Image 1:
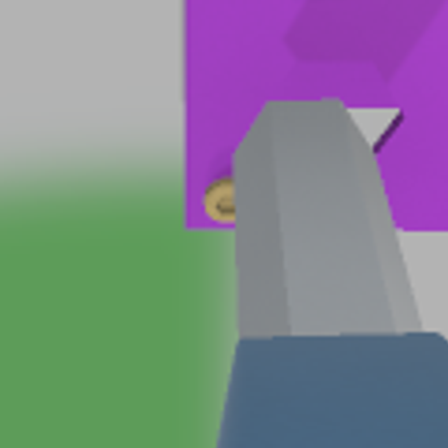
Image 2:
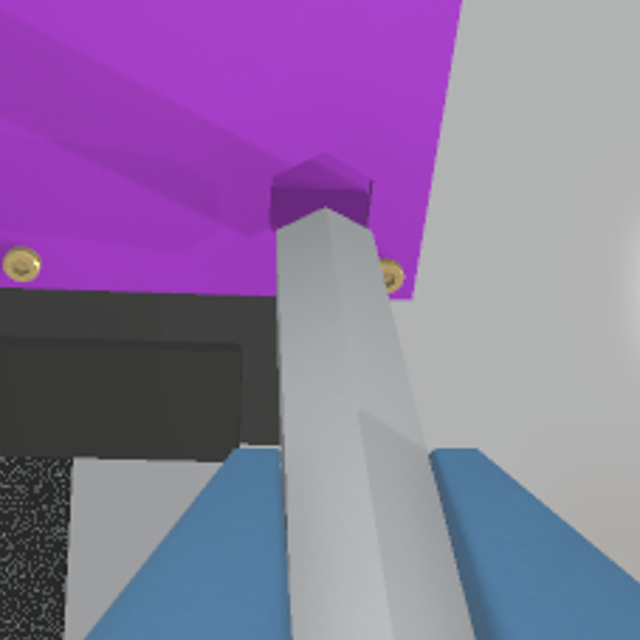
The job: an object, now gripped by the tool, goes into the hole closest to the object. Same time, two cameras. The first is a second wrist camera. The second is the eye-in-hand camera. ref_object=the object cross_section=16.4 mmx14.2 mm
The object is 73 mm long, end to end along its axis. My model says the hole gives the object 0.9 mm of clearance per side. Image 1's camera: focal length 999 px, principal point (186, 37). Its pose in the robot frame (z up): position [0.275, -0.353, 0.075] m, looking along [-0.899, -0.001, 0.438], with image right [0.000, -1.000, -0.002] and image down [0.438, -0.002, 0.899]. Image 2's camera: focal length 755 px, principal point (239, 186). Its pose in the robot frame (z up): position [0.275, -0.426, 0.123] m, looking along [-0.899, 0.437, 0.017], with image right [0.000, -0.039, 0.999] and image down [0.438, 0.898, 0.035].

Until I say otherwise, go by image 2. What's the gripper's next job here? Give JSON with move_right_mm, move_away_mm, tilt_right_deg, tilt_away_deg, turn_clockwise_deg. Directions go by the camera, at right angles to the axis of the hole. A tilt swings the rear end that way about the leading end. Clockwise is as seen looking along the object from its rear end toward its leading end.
{"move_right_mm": 1.1, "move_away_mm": -4.1, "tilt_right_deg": 2, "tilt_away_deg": -1, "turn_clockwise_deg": 2}
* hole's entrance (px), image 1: (330, 118)
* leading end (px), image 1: (303, 154)
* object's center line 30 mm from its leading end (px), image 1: (330, 329)
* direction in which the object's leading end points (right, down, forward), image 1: [0.03, -0.42, 0.91]
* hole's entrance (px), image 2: (320, 204)
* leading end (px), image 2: (323, 254)
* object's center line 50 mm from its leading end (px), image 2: (361, 542)
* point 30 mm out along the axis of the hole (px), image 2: (343, 316)
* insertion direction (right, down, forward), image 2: [0.00, -0.44, 0.90]
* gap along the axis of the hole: 8 mm
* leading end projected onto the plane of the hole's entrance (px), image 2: (318, 228)
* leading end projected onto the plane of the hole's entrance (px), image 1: (296, 118)
